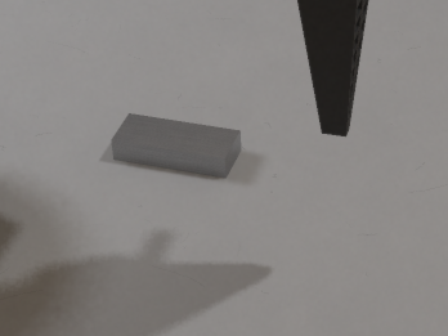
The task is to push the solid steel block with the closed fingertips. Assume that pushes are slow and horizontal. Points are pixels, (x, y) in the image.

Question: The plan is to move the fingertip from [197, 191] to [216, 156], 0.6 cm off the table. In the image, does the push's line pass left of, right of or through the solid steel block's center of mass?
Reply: Right of it

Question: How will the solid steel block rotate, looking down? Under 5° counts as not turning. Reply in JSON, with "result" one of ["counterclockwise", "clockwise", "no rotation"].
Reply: {"result": "counterclockwise"}
